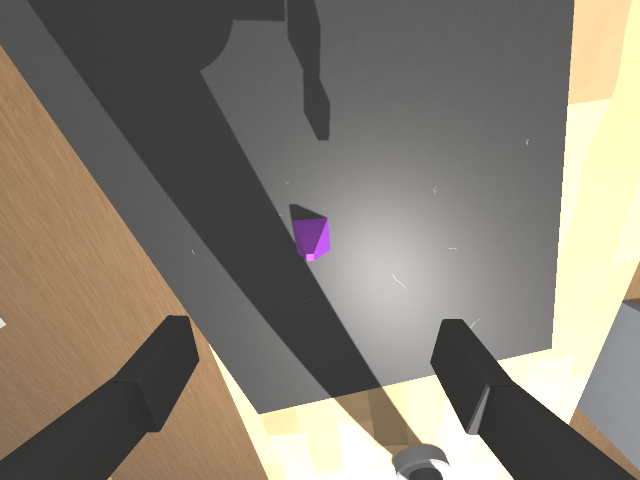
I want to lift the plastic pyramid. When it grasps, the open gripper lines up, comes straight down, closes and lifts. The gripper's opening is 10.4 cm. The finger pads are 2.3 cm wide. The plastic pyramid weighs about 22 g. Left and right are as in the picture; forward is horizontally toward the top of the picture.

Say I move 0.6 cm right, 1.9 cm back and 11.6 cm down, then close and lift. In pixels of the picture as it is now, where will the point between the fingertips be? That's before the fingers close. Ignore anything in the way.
(324, 258)

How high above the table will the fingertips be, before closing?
2.9 cm

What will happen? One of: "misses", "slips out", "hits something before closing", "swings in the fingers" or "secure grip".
secure grip
